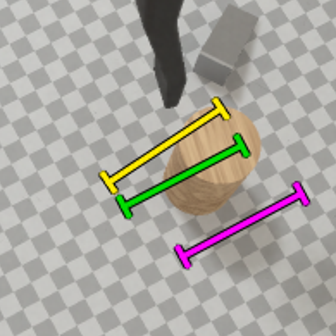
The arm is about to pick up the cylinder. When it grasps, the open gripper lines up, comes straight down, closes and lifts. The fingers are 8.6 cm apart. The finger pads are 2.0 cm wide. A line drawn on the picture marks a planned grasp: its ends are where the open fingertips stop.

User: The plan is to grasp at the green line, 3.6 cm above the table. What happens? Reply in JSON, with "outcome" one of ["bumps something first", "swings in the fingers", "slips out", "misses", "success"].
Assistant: {"outcome": "success"}
